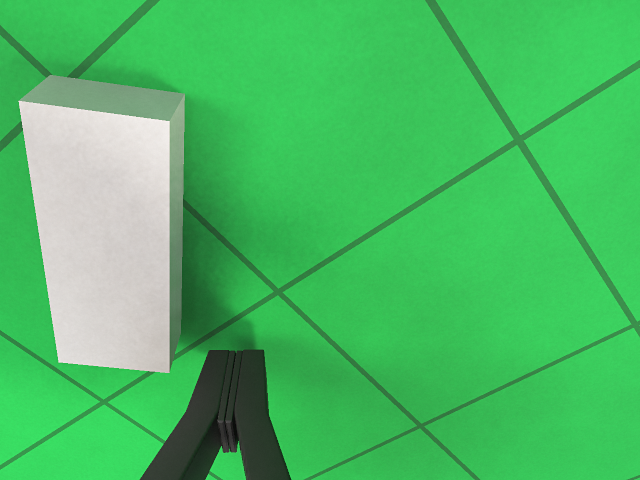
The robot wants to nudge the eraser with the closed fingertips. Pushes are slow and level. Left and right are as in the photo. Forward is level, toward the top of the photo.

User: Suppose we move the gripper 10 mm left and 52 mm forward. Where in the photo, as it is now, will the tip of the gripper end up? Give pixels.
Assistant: [160, 159]

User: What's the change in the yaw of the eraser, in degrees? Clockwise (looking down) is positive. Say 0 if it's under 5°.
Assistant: -12

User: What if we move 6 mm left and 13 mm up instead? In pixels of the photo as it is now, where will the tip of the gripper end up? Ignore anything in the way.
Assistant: [201, 410]

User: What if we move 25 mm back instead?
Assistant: [246, 435]

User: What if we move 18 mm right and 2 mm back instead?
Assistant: [314, 370]
